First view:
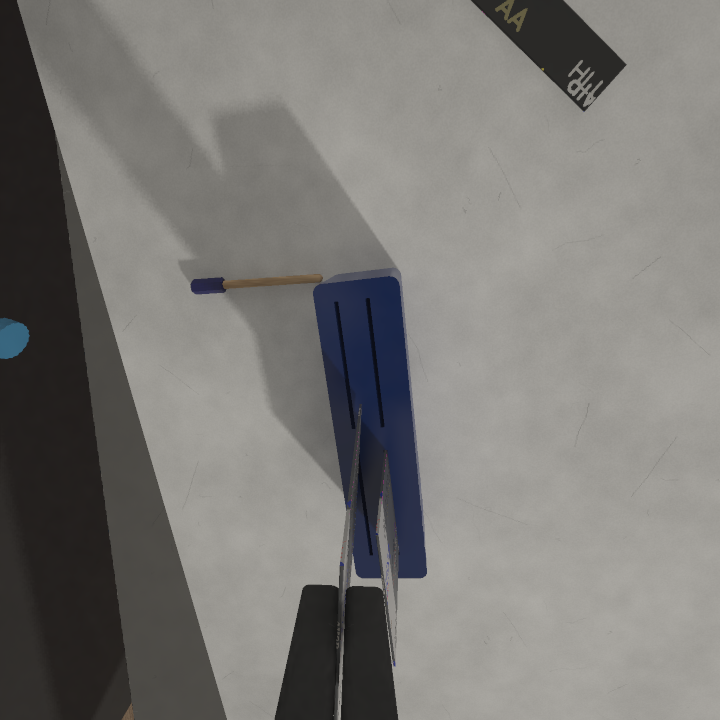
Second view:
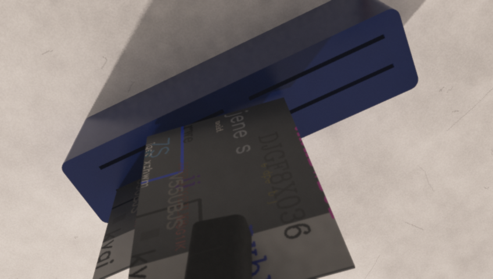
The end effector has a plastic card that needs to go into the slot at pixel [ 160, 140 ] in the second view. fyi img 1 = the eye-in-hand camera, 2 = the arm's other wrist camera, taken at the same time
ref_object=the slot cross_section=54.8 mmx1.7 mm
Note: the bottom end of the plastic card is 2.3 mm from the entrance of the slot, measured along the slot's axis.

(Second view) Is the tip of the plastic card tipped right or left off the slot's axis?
left
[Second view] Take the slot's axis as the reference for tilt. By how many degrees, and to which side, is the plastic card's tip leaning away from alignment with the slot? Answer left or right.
2 degrees, left
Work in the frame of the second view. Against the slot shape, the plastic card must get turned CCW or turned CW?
CCW
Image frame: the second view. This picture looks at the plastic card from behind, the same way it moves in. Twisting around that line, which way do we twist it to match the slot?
Counterclockwise.
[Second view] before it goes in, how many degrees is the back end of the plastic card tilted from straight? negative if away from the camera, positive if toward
-3°
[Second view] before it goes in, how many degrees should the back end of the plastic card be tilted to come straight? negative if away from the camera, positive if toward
+3°
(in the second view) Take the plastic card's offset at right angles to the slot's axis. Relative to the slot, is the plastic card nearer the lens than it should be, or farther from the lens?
Nearer
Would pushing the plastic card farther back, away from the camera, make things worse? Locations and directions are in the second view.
No
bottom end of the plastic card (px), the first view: (357, 461)
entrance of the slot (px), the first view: (364, 505)
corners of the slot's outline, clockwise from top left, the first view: (355, 452), (359, 452), (373, 554), (369, 554)
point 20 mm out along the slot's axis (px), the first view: (359, 536)
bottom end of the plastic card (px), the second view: (215, 117)
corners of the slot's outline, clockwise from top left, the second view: (100, 166), (221, 109), (223, 113), (102, 169)
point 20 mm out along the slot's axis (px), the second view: (156, 166)
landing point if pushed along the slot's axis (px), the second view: (215, 115)
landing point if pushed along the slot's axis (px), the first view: (358, 459)
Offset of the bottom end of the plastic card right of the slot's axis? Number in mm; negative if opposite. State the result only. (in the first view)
-6.3
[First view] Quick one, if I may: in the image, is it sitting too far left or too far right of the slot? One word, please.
left
